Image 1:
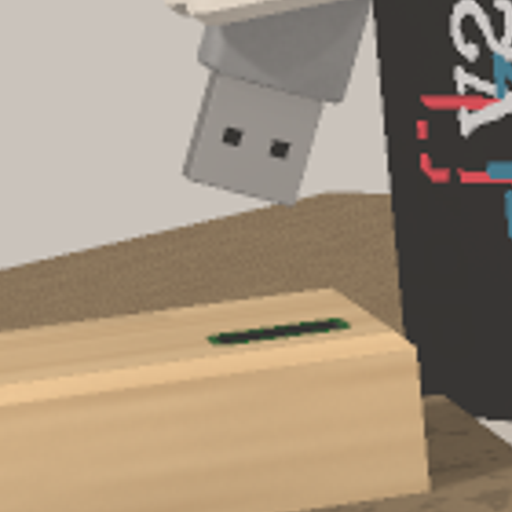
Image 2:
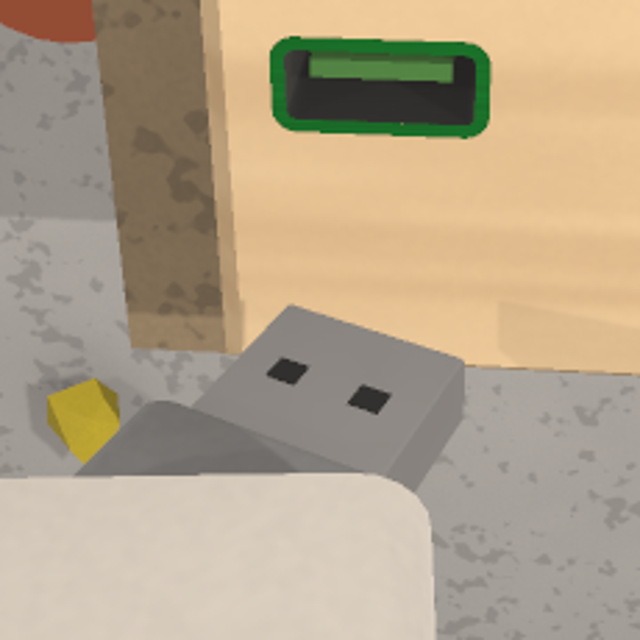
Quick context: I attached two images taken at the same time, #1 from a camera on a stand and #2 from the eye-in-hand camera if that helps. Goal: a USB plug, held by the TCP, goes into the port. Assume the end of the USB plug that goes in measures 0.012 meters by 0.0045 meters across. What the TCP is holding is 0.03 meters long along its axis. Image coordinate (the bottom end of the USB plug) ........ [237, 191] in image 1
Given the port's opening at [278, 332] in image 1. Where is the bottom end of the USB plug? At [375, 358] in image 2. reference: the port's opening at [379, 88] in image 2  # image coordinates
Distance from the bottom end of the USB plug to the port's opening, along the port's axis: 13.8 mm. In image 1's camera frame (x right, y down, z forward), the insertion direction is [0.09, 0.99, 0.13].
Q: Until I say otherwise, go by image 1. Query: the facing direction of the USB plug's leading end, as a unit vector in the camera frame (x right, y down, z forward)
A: [-0.28, 0.96, 0.05]
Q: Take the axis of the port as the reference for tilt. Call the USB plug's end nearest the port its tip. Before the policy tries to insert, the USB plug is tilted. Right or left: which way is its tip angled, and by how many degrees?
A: Left, 22 degrees
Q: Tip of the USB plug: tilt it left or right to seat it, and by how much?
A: Right by 22°
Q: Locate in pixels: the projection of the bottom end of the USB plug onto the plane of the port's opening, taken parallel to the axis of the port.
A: [250, 317]
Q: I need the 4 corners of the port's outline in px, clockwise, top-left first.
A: [213, 336], [333, 320], [343, 328], [222, 344]
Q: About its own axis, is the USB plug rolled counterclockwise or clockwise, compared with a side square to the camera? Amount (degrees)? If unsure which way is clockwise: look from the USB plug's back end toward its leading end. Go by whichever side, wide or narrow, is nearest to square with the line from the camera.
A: 12 deg counterclockwise
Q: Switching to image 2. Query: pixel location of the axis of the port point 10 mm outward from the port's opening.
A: [363, 169]
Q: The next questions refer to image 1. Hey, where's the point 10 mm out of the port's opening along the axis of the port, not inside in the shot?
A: [269, 238]
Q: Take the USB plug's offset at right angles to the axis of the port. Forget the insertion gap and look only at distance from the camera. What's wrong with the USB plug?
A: Too far from the camera.
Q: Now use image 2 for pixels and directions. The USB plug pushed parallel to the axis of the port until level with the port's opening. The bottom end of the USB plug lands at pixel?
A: [395, 225]
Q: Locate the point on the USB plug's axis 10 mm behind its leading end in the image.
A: [289, 466]
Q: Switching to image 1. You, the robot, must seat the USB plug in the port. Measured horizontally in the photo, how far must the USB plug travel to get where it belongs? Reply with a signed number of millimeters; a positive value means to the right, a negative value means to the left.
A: +2.8 mm
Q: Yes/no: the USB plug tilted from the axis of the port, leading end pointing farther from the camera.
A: No
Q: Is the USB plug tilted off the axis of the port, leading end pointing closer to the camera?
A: Yes
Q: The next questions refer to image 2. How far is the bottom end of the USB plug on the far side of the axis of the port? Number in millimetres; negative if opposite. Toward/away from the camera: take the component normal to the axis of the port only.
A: 10.7
